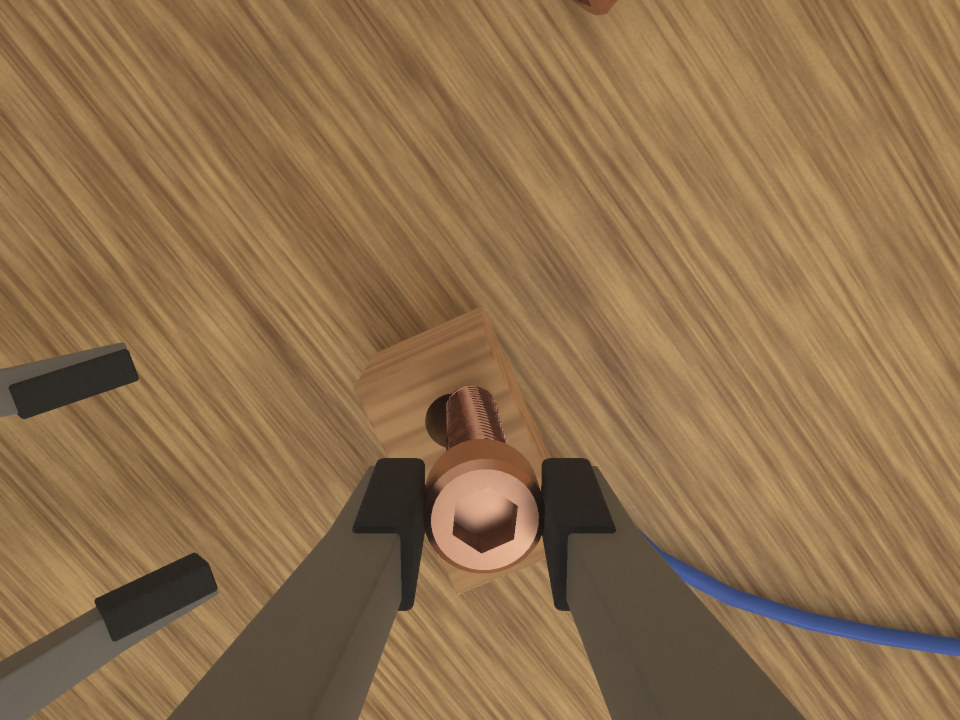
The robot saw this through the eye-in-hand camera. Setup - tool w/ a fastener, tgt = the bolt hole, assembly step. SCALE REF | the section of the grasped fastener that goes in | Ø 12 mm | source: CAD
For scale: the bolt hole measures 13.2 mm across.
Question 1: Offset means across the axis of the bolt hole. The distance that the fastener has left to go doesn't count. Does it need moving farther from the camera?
Yes.
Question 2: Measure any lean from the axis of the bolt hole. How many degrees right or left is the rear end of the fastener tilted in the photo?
2° right.
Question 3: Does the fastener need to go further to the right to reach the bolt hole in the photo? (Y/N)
N
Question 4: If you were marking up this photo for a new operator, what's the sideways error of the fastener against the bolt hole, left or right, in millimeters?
Right, 3.7 mm
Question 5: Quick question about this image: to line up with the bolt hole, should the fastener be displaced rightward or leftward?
It should be displaced leftward.
